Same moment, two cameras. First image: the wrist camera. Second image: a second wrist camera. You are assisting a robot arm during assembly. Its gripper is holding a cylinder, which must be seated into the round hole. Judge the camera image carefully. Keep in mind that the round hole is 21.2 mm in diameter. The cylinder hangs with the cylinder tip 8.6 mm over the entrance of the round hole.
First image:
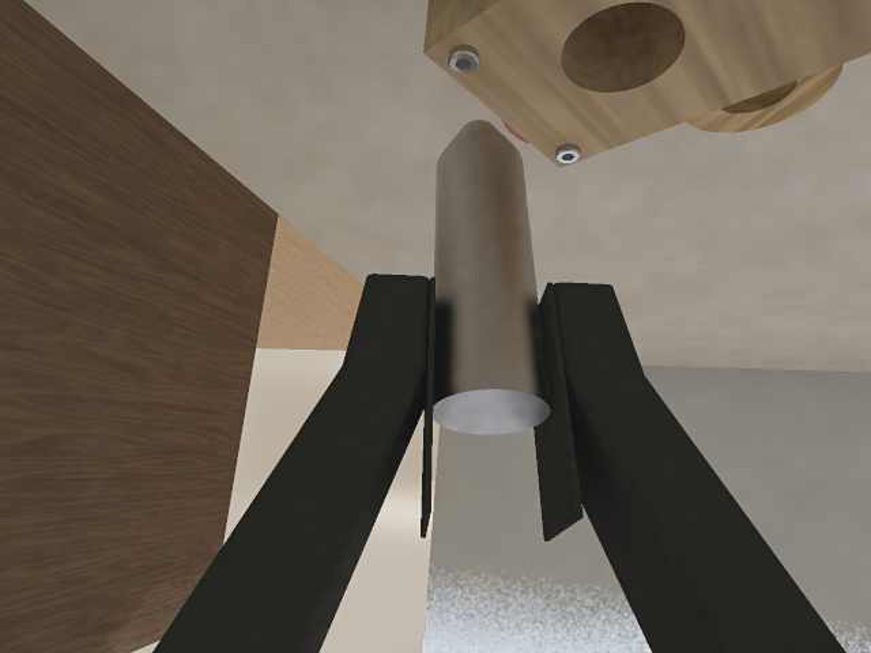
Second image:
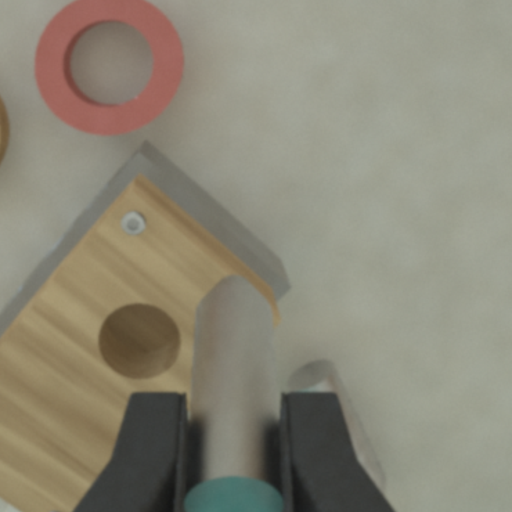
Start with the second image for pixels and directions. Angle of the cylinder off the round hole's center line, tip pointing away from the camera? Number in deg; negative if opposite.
-18

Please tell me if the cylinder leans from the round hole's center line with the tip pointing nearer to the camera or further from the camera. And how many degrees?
nearer, 18°

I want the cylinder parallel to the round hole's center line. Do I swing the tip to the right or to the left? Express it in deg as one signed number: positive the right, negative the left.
-1

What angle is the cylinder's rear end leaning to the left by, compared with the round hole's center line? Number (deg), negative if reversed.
1

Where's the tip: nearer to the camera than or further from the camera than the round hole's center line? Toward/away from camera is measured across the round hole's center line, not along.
nearer

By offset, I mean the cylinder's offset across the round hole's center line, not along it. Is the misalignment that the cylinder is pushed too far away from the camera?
No
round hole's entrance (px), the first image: (620, 52)
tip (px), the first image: (477, 136)
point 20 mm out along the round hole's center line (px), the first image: (621, 149)
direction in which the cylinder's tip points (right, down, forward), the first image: [0.02, -0.85, 0.53]
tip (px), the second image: (233, 288)
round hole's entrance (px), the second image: (139, 342)
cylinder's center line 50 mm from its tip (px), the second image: (233, 454)
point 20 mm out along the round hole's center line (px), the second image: (133, 376)
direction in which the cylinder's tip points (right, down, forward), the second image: [0.00, -0.75, 0.66]
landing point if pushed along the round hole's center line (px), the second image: (232, 277)
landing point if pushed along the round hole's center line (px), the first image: (480, 101)

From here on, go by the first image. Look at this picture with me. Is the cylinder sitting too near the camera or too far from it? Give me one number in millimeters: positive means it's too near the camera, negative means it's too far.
-10.9 mm

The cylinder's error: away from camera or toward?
Away from the camera.

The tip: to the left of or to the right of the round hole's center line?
left

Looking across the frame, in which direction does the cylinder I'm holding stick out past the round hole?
To the left.

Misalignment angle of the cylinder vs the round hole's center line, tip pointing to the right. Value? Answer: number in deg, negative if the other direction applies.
-7

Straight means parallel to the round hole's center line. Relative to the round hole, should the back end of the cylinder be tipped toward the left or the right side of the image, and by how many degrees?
Toward the left side, 7 degrees
